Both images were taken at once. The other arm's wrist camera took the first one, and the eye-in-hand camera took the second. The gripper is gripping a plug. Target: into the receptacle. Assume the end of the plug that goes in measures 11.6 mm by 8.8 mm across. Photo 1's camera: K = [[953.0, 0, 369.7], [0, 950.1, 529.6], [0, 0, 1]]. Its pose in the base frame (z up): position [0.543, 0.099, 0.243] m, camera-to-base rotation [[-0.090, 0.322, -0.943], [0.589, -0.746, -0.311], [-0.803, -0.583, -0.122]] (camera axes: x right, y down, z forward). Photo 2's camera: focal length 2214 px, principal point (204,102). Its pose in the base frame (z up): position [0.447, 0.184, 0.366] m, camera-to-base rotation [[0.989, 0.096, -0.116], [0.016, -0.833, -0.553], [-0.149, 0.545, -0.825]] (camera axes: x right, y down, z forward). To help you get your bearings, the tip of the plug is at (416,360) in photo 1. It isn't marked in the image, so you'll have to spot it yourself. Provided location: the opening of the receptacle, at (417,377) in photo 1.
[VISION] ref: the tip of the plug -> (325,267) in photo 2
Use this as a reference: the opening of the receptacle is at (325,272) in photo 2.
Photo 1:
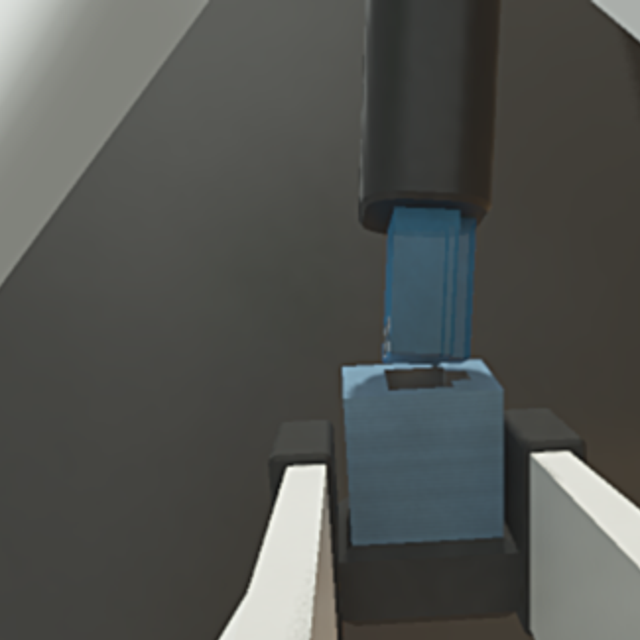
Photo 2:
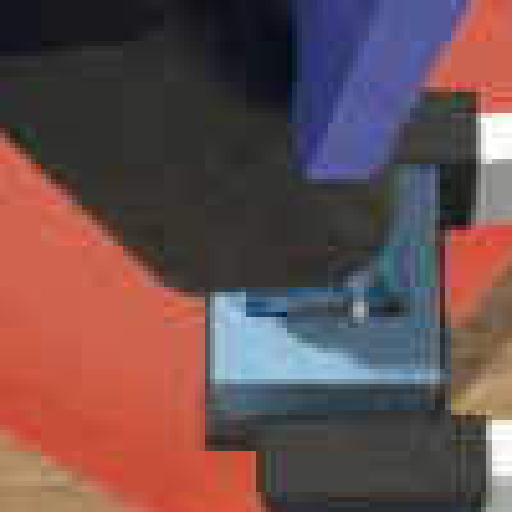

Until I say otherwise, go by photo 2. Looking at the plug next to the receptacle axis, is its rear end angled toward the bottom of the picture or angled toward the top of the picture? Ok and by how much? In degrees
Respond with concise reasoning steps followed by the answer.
Tip at (325,267)
30 mm back along its center line: (198,115)
If it were straight, that would be at (326,152)
The difference has a component of 43.7 px toward the top of the picture
At about 15.67 px/mm, that's 43.7 / 15.67 = 2.8 mm
Its rear end leans asin(2.8 / 30) = 5° that way, so its tip points toward the bottom of the picture
Answer: up, 5 degrees
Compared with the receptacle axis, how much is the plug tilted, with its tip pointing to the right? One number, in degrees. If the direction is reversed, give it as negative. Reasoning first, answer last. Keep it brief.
Tip at (325,267)
30 mm back along its center line: (198,115)
If it were straight, that would be at (326,152)
The difference has a component of 128.5 px to the left
At about 16.37 px/mm, that's 128.5 / 16.37 = 7.8 mm
Its rear end leans asin(7.8 / 30) = 15° that way, so its tip points to the right
Answer: 15
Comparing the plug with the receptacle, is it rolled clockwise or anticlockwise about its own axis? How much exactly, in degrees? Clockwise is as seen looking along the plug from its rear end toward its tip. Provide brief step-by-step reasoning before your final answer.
Across its tip, its midline runs from (250,274) to (402,259)
Matched to the receptacle, that would run from (250,273) to (402,260)
So it's rolled about 1° anticlockwise
Answer: anticlockwise, 1 degree
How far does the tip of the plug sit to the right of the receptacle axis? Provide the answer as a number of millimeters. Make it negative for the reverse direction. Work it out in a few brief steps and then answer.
Tip at (325,267), receptacle at (325,272)
Gap along the axis ≈ 1.9 mm
Pushed straight in, it lands at (325,273)
Its miss has a component of 0.1 px to the right
Scale that way ≈ 13.48 px/mm
Offset = 0.1 / 13.48 = 0.0 mm
Answer: 0.0
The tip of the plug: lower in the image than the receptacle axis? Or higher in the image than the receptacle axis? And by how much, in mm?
0.0 mm
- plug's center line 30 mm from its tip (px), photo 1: (427,75)
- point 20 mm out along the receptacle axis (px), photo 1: (411,183)
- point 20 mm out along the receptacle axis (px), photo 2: (326,202)
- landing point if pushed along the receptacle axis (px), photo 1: (416,377)
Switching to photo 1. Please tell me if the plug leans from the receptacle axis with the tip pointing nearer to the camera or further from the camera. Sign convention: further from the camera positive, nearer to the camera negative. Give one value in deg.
-16
